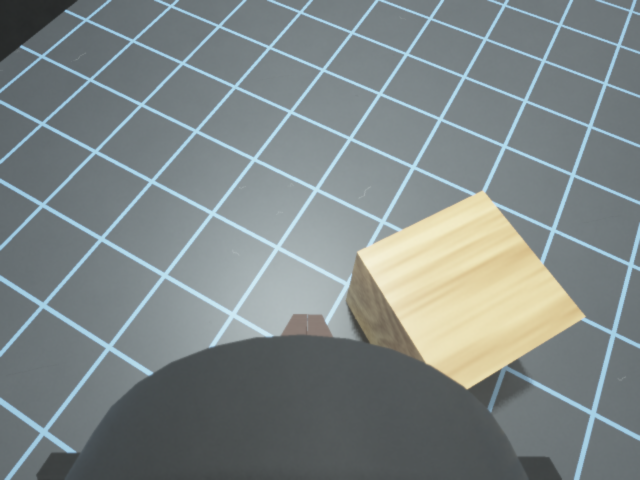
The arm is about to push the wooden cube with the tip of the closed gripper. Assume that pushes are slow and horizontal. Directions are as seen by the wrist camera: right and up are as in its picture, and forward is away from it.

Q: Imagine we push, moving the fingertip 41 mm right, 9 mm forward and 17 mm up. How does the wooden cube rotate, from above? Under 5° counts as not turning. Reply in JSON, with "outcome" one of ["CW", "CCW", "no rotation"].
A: {"outcome": "CW"}

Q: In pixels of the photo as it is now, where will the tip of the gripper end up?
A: [425, 276]

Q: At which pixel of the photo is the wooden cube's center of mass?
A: [445, 307]
